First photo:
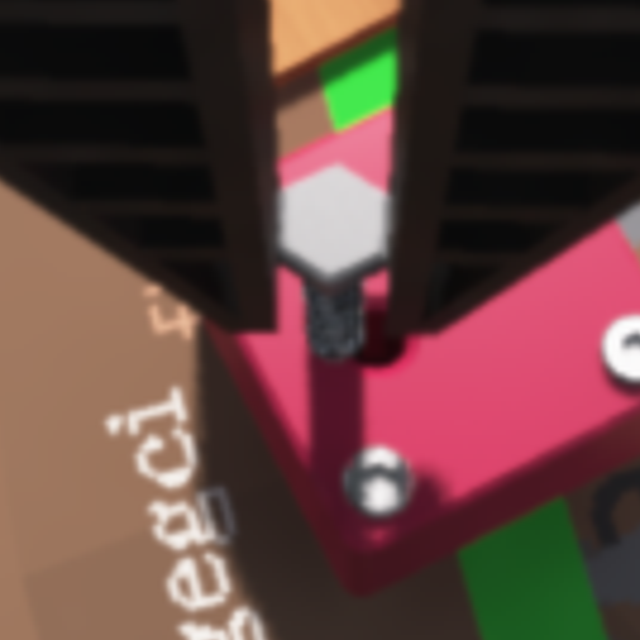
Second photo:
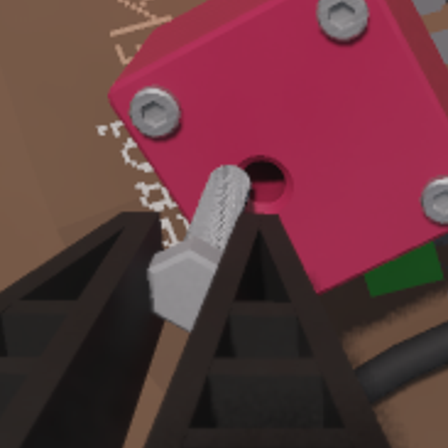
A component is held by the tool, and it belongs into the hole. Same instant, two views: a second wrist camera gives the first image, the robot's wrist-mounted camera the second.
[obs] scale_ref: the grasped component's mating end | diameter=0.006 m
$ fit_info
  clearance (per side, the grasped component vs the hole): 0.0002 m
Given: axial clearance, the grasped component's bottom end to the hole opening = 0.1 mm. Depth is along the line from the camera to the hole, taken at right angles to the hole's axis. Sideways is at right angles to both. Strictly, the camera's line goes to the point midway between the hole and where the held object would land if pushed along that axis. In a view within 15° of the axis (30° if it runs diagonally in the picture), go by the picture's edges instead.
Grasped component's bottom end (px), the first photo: (333, 332)
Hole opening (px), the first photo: (377, 335)
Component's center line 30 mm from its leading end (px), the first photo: (333, 237)
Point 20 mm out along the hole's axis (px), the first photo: (381, 275)
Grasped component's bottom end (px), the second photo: (230, 184)
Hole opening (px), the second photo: (262, 185)
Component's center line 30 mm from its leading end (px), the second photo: (195, 278)
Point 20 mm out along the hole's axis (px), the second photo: (244, 244)
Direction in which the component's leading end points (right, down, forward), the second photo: [-0.03, -0.45, 0.89]
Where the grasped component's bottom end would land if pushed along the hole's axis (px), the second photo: (230, 183)
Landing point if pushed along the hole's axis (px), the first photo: (333, 333)
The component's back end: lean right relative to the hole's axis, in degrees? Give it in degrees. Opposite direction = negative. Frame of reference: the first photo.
0
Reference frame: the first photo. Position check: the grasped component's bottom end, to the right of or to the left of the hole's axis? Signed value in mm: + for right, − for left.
-4.4
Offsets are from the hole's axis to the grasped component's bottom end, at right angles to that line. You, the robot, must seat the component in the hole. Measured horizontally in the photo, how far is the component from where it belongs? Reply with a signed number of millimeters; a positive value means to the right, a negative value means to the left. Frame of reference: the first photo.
-4.4 mm
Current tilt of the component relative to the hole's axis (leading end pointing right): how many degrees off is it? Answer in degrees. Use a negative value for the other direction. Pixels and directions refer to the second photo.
0
